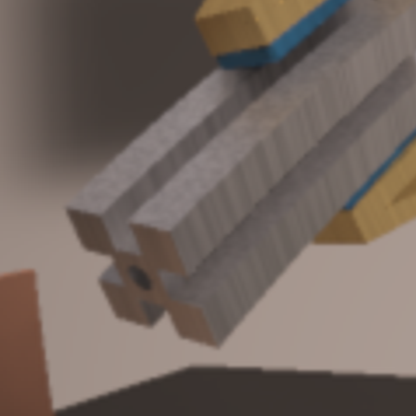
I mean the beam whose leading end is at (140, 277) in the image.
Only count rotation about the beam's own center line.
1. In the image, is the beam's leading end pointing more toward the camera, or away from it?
toward
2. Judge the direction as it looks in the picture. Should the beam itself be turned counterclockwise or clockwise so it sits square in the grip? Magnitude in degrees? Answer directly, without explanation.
counterclockwise, 14°
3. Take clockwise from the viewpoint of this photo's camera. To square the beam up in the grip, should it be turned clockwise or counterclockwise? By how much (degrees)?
counterclockwise, 14°
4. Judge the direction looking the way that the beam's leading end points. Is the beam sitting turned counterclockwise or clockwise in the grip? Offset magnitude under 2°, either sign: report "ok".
counterclockwise
